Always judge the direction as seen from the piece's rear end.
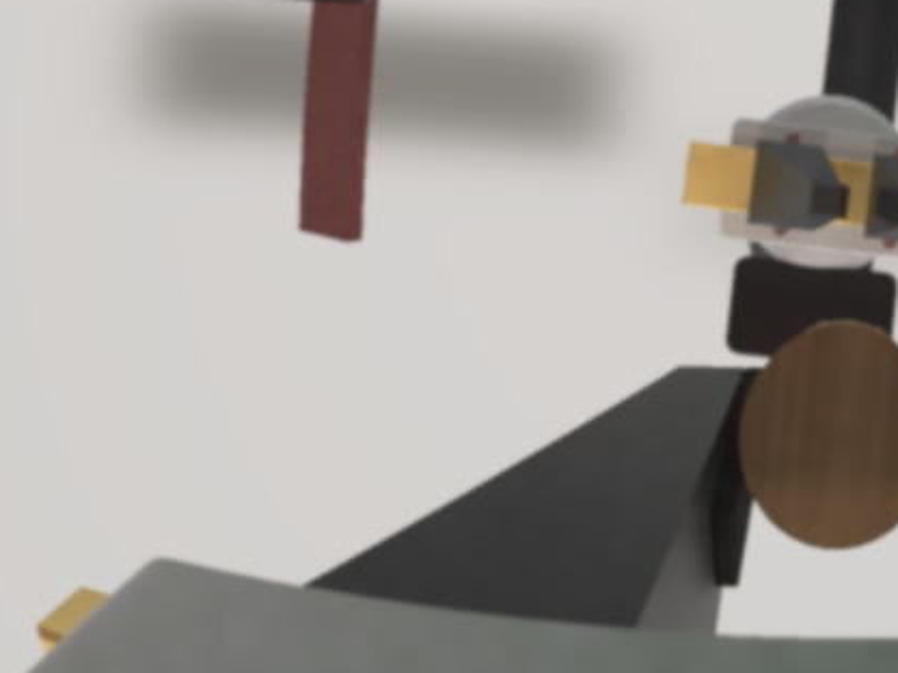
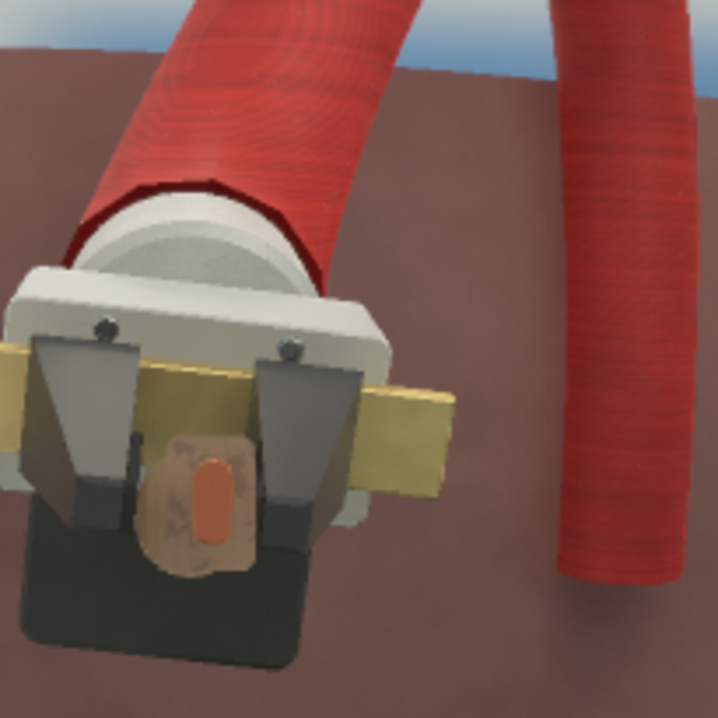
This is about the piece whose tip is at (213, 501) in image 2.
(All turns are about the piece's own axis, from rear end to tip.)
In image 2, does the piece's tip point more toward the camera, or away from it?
Toward
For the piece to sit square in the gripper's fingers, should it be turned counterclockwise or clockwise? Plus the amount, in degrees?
Counterclockwise, 5.9°
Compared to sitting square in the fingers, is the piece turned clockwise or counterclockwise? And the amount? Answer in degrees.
Clockwise, 5.9°
